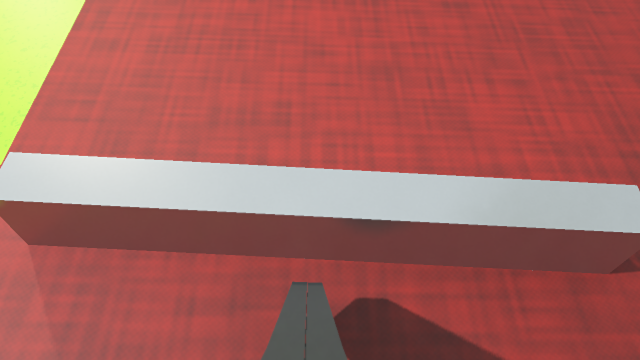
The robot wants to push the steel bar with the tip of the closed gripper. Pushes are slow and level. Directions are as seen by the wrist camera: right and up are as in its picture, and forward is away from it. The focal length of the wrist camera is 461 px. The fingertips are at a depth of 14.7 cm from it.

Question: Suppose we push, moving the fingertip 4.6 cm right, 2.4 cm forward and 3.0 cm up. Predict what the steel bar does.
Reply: It slides, and turns counterclockwise by about 10° (seen from above).

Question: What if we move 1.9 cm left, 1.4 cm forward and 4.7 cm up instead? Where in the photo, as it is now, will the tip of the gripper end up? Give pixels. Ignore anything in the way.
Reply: (253, 160)
